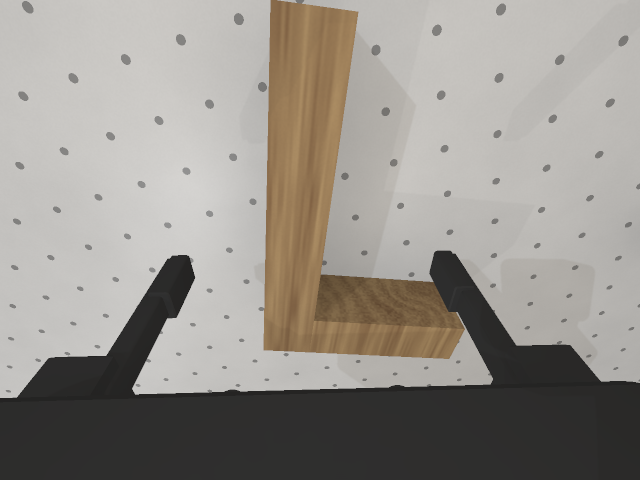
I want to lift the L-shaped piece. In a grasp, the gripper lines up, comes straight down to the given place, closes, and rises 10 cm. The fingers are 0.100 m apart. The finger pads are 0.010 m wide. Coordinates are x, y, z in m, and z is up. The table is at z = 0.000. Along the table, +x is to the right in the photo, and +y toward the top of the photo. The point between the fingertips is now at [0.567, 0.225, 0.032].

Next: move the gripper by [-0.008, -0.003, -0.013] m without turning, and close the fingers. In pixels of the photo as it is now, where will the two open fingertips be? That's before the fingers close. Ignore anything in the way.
[185, 254] and [404, 250]

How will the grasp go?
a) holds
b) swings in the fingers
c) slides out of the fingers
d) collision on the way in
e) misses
a
